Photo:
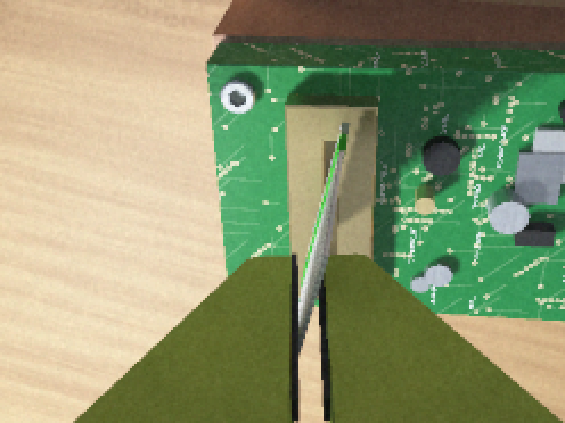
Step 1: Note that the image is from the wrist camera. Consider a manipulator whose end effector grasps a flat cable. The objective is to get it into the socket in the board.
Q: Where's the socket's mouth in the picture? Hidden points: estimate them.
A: (330, 212)

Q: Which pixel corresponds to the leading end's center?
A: (327, 191)

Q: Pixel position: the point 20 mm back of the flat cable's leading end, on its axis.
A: (315, 261)

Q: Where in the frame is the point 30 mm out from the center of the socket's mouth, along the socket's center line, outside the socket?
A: (313, 324)

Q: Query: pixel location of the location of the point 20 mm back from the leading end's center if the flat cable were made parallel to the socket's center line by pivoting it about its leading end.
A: (315, 261)

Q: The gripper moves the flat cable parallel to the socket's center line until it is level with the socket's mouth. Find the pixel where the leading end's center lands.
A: (328, 180)

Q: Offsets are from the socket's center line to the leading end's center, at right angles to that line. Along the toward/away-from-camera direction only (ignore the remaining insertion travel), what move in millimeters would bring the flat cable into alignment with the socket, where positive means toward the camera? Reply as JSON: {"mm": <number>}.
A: {"mm": -6.6}

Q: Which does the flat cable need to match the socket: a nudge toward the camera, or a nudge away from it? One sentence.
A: It needs a nudge away from the camera.

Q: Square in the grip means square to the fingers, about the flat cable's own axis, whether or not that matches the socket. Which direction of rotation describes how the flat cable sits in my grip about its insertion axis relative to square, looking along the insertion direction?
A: Clockwise

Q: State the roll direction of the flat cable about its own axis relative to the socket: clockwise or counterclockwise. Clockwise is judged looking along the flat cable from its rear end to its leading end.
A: clockwise

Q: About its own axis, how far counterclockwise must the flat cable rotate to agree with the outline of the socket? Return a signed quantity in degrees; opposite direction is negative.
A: 13.2

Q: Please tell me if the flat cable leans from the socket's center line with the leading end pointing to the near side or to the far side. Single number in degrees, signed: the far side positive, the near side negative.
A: 0.0
